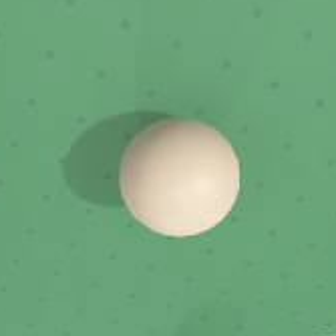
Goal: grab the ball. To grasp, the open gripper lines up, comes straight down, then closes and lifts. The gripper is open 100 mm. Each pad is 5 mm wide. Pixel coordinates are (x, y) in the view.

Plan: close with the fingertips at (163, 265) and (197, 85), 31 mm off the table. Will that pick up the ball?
Yes
